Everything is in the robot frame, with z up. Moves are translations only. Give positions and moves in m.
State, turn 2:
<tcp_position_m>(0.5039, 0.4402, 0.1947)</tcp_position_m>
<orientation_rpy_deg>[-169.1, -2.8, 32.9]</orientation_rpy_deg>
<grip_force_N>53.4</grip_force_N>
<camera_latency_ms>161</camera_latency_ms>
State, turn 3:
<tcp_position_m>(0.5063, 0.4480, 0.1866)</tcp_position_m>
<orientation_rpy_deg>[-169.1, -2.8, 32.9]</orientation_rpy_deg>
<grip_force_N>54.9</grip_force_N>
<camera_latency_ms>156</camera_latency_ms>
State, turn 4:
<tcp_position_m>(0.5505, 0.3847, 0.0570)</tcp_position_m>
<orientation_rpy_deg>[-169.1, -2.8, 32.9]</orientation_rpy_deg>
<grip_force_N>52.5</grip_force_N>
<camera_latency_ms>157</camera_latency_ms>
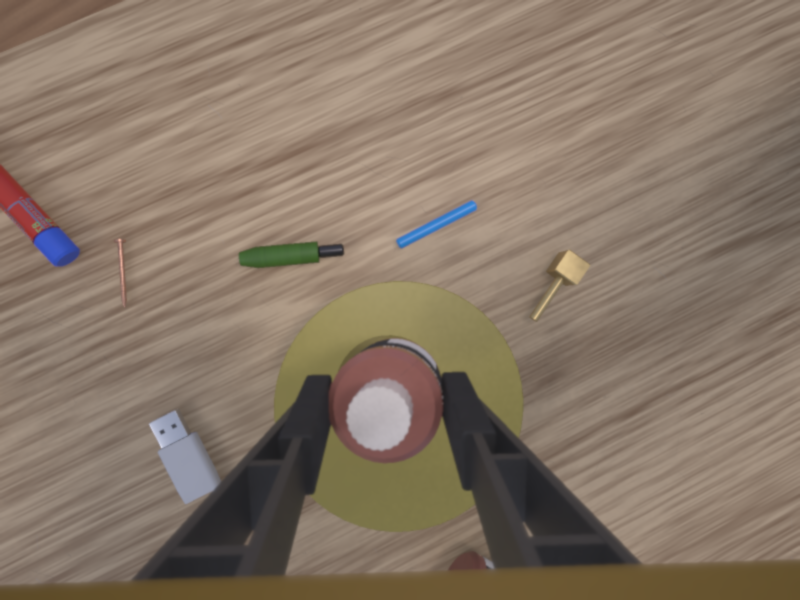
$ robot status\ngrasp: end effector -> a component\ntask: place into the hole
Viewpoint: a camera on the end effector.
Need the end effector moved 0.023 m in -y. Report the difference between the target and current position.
(0.0000, -0.0230, 0.0000)
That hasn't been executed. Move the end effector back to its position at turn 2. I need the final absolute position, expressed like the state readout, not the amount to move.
(0.5039, 0.4402, 0.1947)
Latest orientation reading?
[-169.1, -2.8, 32.9]
